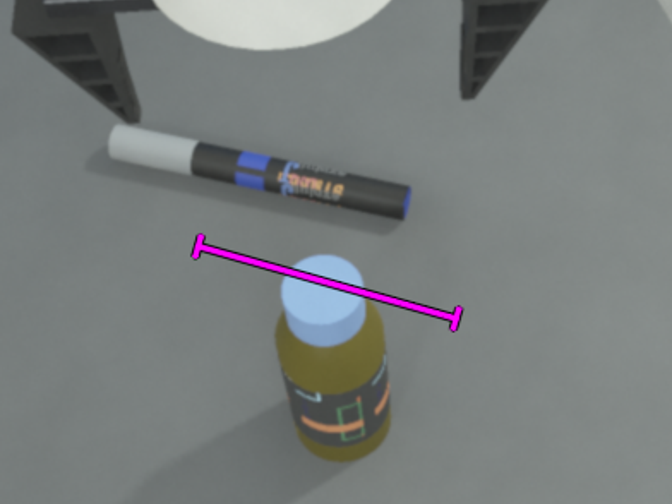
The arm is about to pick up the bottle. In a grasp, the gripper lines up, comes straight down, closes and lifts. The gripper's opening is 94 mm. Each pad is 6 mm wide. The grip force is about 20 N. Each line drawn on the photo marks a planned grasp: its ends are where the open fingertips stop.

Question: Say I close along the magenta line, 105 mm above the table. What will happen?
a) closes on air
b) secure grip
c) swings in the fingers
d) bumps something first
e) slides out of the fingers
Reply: a
